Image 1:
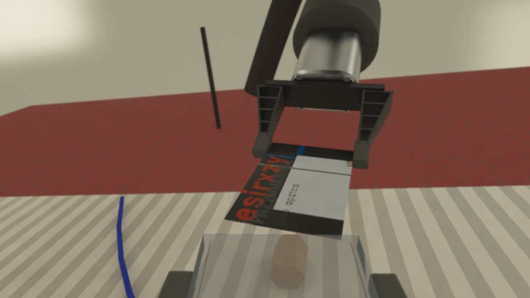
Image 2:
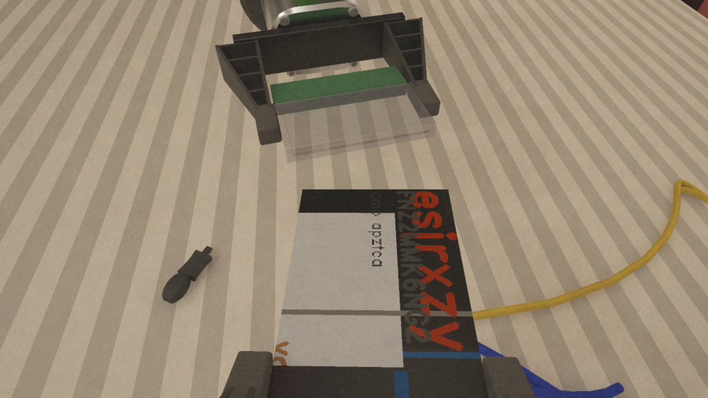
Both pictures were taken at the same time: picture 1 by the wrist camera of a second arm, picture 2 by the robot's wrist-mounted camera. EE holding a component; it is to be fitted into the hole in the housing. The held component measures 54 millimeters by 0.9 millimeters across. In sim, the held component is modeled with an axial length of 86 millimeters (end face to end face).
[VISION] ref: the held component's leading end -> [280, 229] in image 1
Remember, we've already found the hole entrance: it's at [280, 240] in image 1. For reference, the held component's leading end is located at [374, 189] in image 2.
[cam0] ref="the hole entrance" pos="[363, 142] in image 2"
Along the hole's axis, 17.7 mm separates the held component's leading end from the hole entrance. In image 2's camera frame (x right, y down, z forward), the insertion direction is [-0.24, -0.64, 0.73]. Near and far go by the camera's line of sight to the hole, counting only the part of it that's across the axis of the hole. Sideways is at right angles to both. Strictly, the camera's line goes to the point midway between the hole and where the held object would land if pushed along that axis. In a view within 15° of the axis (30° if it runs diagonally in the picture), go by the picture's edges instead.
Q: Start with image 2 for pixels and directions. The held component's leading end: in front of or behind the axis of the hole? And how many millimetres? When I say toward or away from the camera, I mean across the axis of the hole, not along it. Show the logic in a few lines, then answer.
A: Image 2: tip at [374, 189], hole at [363, 142]
Image 1: tip at [280, 229], hole at [280, 240]
Let g be the gap along the axis, d the offset away from image 2's camera, and s the offset to the right in image 2
s ≈ -3.3 mm
In image 2 it looks 17.5 mm out along the axis: 0.6 g + 0.8 d + 0.01 s = 17.5
In image 1 it looks 4.9 mm out along the axis: 0.67 g - 0.7 d + 0.26 s = 4.9
Solving: g = 17.7 mm, d = 8.7 mm
Answer: behind, 8.7 mm
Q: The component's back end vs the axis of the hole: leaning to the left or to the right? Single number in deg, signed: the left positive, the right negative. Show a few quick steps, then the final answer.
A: Tip at [374, 189]
50 mm back along its center line: [376, 300]
If it were straight, that would be at [421, 295]
The difference has a component of 43.1 px to the left
At about 3.42 px/mm, that's 43.1 / 3.42 = 12.6 mm
Its back end leans asin(12.6 / 50) = 15° that way, so its tip points to the right
Answer: 15
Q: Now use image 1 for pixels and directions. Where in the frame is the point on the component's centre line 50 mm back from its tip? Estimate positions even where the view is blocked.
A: [301, 174]
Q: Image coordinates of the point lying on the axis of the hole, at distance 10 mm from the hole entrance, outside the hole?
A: [279, 224]
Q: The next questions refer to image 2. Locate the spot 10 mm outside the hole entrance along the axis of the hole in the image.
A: [369, 157]
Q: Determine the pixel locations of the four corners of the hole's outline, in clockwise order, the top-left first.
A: [296, 153], [426, 130], [426, 133], [296, 155]
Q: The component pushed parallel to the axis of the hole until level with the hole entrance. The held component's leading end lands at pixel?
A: [362, 162]
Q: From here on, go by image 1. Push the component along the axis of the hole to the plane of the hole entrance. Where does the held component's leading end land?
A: [280, 258]
